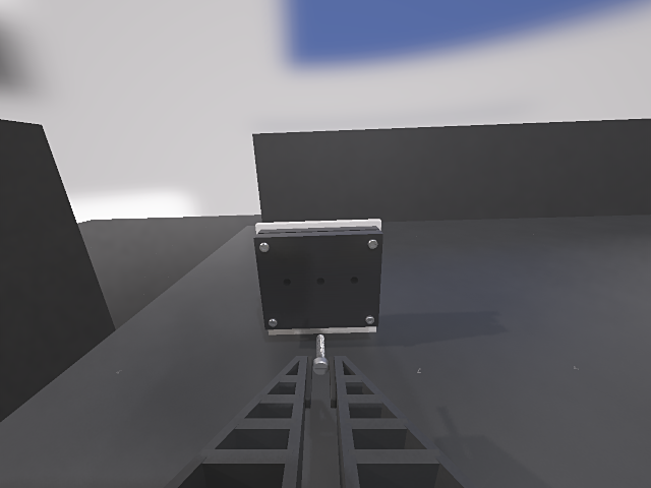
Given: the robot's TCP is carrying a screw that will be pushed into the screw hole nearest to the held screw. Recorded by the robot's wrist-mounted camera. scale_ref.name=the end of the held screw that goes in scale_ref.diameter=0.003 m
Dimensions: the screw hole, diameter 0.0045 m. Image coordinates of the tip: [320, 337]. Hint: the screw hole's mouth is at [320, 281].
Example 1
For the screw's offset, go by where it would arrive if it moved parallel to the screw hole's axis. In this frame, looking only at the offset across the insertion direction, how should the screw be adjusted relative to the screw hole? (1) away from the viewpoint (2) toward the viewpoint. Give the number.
2

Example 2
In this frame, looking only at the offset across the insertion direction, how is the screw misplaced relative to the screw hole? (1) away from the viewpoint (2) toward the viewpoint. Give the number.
1

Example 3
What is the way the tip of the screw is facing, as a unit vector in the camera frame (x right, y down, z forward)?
[0.00, -0.33, 0.94]

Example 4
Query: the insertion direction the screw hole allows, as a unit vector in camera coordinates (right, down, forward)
[0.00, -0.33, 0.94]

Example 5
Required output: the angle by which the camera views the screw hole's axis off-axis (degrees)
26

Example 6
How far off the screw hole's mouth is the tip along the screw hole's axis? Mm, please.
47.2 mm

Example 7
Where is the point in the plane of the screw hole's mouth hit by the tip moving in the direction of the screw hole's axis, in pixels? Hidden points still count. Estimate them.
[320, 283]
